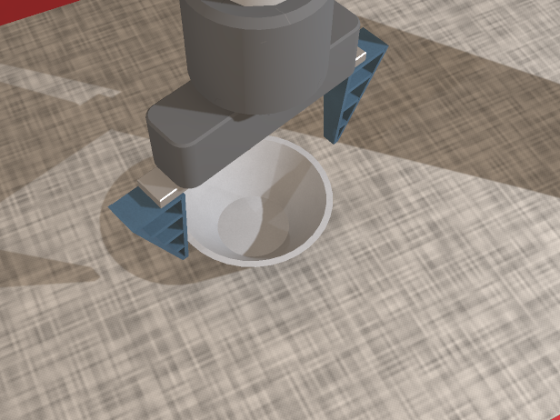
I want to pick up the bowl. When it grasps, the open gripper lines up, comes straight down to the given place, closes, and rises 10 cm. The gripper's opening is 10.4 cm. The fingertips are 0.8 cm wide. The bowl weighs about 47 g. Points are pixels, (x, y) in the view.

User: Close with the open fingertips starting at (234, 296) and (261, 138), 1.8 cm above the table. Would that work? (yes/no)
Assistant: yes
